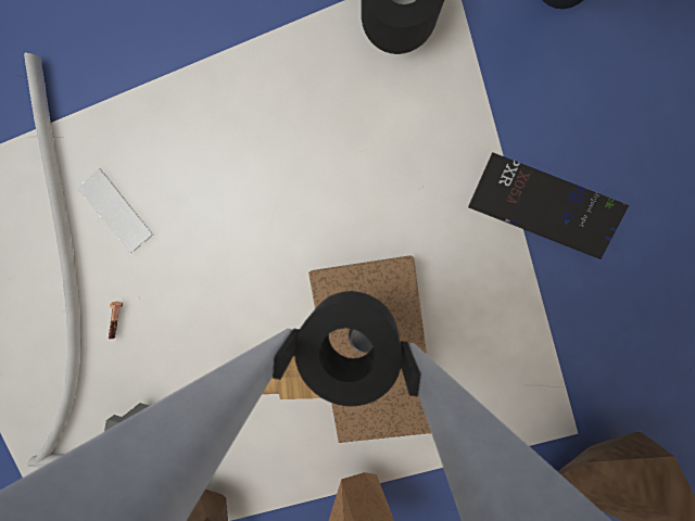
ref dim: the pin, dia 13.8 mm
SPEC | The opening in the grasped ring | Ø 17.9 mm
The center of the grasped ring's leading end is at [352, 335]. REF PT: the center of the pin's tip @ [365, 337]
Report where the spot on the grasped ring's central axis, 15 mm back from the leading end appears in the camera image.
[347, 353]
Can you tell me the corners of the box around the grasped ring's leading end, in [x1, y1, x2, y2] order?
[307, 290, 398, 378]
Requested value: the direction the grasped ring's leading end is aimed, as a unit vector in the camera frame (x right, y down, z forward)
[0.12, -0.11, 0.99]
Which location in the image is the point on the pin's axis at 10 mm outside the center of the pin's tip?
[366, 349]
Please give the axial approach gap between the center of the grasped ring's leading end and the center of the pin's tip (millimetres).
1.3 mm
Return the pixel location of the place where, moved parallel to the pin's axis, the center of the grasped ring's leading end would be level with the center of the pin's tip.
[352, 334]
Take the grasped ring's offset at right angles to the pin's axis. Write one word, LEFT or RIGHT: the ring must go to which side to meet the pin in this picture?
RIGHT
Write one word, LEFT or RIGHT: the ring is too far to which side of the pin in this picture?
LEFT
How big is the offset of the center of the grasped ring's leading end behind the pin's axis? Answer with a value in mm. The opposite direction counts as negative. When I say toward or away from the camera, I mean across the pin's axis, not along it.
-1.3
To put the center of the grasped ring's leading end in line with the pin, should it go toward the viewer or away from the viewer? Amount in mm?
away, 1.3 mm
